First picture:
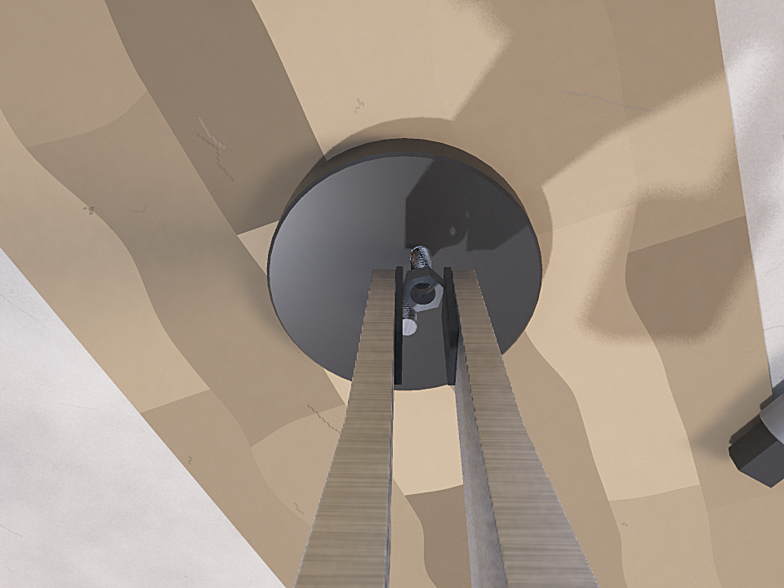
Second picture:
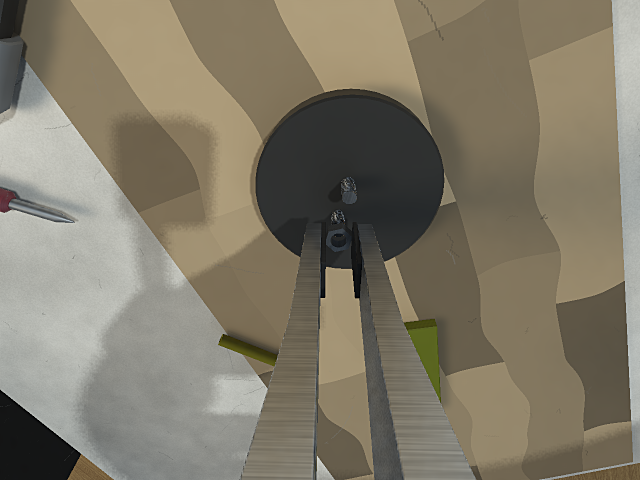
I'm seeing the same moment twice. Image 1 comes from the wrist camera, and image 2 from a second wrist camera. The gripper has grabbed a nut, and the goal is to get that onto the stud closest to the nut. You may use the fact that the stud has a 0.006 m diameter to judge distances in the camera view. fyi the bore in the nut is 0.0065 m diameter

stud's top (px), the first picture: (422, 280)
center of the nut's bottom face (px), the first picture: (422, 283)
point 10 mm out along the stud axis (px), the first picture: (423, 300)
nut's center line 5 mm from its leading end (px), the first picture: (422, 293)
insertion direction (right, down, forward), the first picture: [0.01, -0.52, 0.85]
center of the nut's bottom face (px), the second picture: (338, 233)
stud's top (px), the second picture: (338, 231)
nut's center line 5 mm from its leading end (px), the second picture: (338, 240)
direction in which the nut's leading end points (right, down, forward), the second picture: [0.02, -0.52, 0.86]
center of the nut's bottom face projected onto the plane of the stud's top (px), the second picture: (338, 231)
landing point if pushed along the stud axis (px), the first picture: (422, 279)

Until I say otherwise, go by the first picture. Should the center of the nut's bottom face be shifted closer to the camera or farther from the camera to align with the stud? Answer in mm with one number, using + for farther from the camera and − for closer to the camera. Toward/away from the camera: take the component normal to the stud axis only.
0

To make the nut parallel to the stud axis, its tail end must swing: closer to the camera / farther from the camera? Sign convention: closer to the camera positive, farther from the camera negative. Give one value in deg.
0

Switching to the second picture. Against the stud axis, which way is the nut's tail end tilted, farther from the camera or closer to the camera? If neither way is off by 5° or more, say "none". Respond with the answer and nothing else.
none

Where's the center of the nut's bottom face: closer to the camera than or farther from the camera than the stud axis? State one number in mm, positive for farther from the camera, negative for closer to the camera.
0
